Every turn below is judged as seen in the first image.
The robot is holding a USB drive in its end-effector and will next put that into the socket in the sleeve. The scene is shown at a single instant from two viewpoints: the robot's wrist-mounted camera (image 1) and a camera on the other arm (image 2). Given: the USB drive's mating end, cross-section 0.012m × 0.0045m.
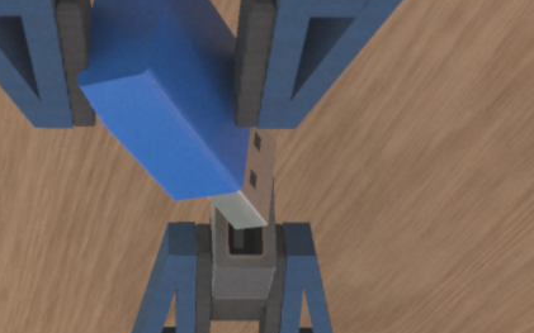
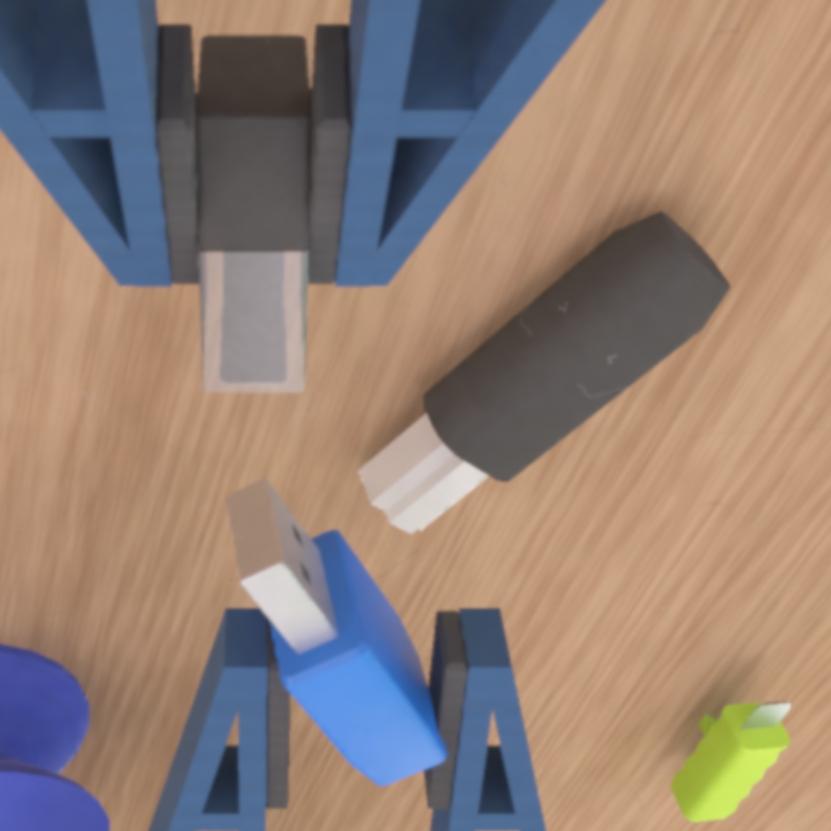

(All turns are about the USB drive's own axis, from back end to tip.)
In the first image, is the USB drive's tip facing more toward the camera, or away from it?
Away
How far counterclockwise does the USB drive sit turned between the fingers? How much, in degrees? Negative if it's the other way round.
-8
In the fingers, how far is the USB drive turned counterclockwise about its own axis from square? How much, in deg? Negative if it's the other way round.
-8
